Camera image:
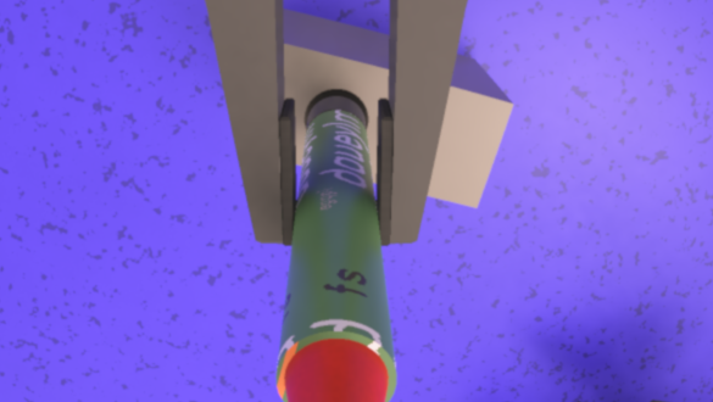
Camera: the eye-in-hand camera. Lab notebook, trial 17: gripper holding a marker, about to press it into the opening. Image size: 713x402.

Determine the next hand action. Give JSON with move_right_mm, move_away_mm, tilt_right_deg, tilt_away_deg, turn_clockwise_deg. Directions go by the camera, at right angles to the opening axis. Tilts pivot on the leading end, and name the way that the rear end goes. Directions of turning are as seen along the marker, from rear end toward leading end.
{"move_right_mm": 0.0, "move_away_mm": 0.1, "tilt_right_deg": 0, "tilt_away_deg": 0, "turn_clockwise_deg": 0}
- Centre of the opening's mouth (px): (336, 119)
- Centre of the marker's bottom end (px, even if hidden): (336, 122)
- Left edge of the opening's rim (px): (304, 120)
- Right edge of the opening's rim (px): (368, 119)
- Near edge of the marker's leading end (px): (336, 99)
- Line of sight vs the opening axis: 17°
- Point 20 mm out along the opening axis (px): (336, 150)
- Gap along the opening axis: 2.5 mm
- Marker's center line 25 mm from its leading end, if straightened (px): (336, 163)
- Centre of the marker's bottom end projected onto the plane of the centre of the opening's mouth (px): (336, 119)
